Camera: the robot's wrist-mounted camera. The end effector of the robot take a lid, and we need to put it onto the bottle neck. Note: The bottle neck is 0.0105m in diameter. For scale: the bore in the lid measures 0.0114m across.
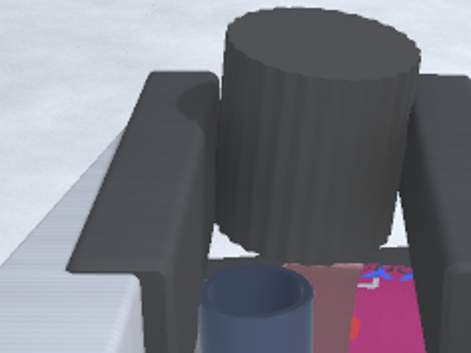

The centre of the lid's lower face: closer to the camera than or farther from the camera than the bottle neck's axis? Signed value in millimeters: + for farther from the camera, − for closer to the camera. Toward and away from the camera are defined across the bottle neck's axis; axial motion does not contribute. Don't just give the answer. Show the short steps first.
Lower end at (302, 217), bottle neck at (255, 290)
Gap along the axis ≈ 5.2 mm
Pushed straight on, it lands at (301, 267)
Its miss has a component of 22.0 px farther from the camera
Scale that way ≈ 5.18 px/mm
Offset = 22.0 / 5.18 = 4.2 mm
Answer: +4.2

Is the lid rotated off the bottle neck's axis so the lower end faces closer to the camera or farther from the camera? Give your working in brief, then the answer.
Lower end at (302, 217)
10 mm back along its center line: (314, 119)
If it were straight, that would be at (302, 115)
The difference has a component of 3.1 px closer to the camera
At about 3.95 px/mm, that's 3.1 / 3.95 = 0.8 mm
Its tail end leans asin(0.8 / 10) = 5° that way, so its lower end points farther from the camera
Answer: farther

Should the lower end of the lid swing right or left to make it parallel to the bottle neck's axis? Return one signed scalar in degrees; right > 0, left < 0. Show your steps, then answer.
Lower end at (302, 217)
10 mm back along its center line: (314, 119)
If it were straight, that would be at (302, 115)
The difference has a component of 11.8 px right
At about 11.38 px/mm, that's 11.8 / 11.38 = 1.0 mm
Its tail end leans asin(1.0 / 10) = 6° that way, so its lower end points left
Answer: +6
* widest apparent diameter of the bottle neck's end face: 116 px
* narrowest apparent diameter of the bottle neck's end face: 56 px
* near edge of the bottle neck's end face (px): (254, 319)
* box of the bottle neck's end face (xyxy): [197, 263, 313, 319]
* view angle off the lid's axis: 60 deg
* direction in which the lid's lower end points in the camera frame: [-0.14, 0.86, 0.49]
